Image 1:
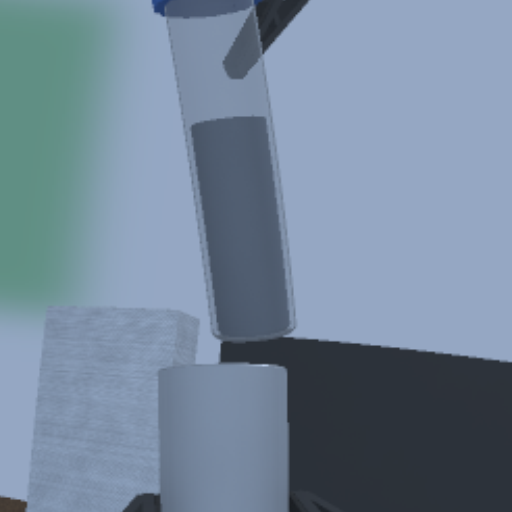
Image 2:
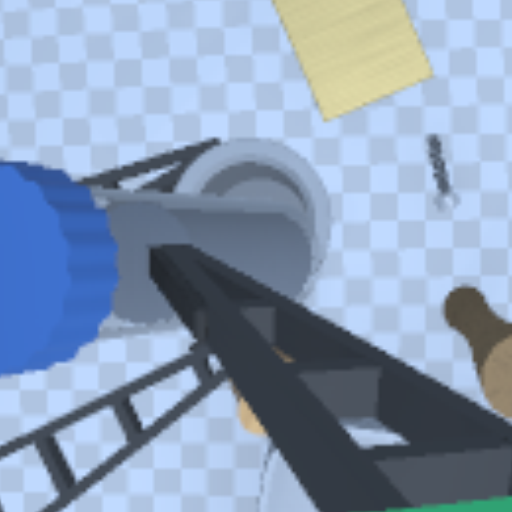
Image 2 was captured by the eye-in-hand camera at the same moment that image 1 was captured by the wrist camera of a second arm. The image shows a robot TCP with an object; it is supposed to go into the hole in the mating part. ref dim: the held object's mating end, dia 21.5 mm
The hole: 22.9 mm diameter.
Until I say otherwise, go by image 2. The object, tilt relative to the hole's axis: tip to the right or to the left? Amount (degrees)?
right, 19 degrees

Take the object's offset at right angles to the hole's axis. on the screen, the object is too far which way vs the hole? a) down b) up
a

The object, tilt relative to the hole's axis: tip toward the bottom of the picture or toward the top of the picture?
up

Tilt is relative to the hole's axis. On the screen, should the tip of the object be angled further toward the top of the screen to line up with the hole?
No
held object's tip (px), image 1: [254, 333]
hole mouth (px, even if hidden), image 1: [222, 369]
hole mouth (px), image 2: [250, 220]
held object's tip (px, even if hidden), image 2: [269, 257]
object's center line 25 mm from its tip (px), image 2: [215, 259]
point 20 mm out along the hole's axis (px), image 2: [243, 214]
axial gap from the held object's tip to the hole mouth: 9.1 mm
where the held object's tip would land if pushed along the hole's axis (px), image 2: [271, 258]
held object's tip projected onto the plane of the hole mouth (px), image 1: [255, 369]
